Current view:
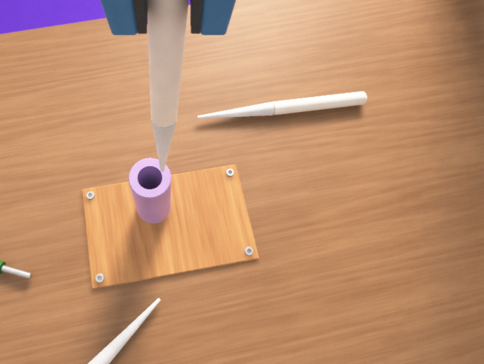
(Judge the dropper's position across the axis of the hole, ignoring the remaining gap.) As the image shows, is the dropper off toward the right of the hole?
Yes
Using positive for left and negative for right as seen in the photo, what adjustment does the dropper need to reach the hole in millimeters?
+6.2 mm
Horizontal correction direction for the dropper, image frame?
left
